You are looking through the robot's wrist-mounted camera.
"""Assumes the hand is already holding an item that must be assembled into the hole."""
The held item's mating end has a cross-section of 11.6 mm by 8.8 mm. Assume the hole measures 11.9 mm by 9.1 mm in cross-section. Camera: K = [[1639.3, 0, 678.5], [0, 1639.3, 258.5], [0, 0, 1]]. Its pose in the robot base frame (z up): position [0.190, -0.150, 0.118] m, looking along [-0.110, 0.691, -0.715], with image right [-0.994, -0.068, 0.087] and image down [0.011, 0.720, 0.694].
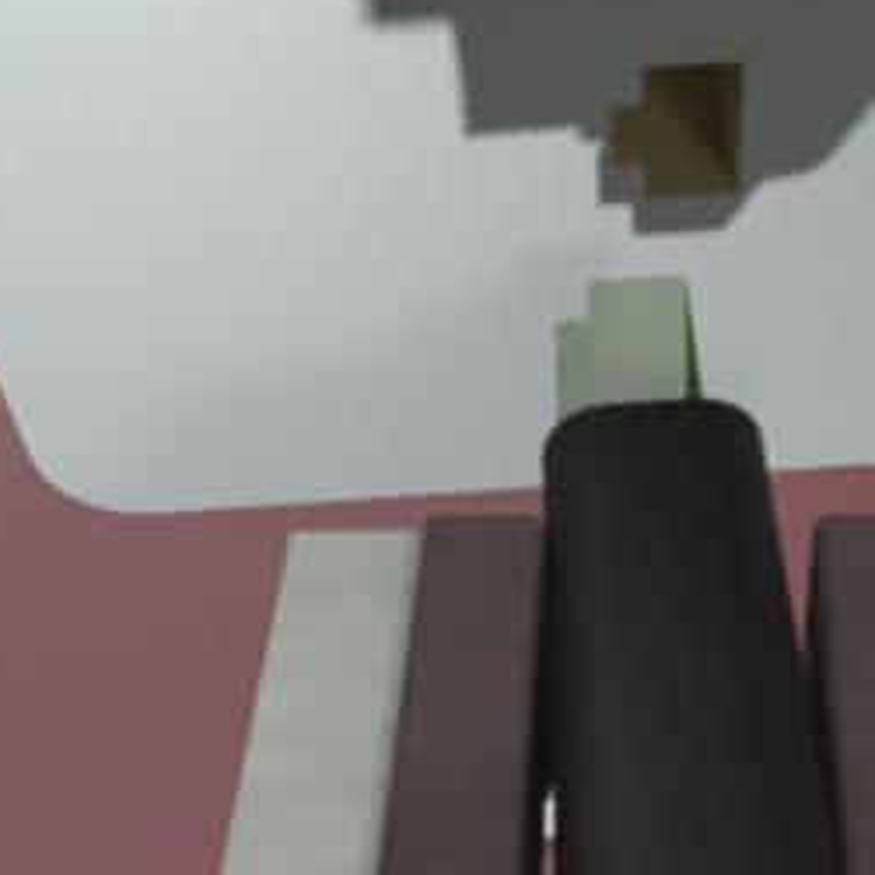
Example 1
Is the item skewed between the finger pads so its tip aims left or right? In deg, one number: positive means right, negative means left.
-5

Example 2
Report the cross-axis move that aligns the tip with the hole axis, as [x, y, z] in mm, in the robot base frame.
[-4.1, -9.2, 0.0]

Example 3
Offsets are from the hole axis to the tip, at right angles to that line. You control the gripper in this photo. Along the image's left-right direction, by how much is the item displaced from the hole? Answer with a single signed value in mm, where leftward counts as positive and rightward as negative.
+5.4 mm

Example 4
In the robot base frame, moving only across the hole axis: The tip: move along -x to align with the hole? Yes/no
Yes

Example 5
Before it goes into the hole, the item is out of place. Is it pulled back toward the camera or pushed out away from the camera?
Pushed out

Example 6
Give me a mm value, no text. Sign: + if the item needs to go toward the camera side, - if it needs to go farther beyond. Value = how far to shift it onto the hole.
8.5

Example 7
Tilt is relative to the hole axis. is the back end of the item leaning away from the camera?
no

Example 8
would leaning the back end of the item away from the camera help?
yes

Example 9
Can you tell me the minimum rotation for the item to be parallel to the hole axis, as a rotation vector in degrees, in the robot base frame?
[-6, 0, 0]

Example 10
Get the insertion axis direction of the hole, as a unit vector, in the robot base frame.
[0.00, 0.00, -1.00]

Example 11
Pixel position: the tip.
x=637, y=342

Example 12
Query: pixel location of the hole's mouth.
x=692, y=132

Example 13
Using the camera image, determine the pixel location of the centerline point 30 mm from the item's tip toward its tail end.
x=674, y=709

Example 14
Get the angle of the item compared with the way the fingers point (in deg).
8 deg

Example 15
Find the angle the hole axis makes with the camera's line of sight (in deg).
40 deg

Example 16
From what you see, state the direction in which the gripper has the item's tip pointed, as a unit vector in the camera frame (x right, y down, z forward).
[-0.09, -0.62, 0.78]

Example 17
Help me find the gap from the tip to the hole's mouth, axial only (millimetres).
11.2 mm

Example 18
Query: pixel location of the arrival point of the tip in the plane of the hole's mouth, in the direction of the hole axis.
x=627, y=230
